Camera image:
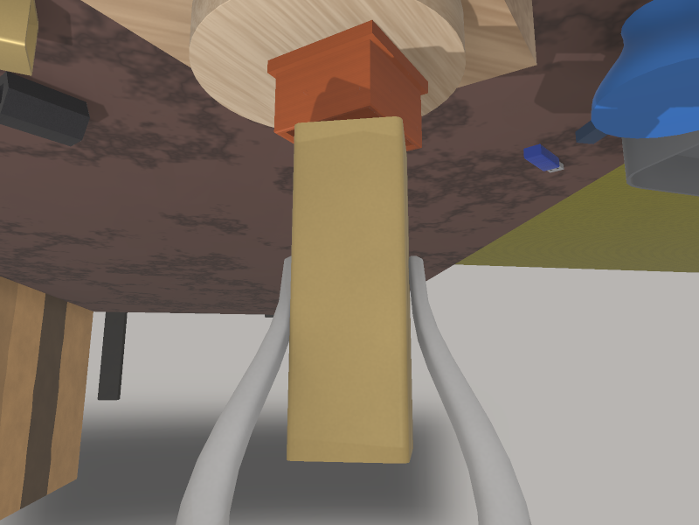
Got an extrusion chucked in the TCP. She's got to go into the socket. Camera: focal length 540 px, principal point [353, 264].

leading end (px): [354, 142]
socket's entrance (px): [350, 140]
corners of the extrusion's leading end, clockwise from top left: [292, 123], [402, 115], [407, 159], [315, 164]
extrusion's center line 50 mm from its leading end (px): [354, 310]
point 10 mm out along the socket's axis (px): [350, 169]
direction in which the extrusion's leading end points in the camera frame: [0.00, -0.98, 0.20]
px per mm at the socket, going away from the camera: 1.3
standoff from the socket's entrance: 9 mm
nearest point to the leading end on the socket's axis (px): [350, 165]
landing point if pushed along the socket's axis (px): [354, 116]
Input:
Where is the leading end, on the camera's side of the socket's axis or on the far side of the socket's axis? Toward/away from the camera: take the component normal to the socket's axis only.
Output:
camera's side
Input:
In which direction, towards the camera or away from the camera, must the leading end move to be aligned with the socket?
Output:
away
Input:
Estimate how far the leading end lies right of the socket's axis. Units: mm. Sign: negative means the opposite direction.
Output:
+1
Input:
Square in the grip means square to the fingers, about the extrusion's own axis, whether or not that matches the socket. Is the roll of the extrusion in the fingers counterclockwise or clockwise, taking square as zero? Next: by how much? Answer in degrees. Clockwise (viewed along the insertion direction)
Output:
counterclockwise, 8°
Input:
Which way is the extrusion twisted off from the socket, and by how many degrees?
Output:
Clockwise, 23°
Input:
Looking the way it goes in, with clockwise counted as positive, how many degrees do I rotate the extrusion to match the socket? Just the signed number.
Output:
-23
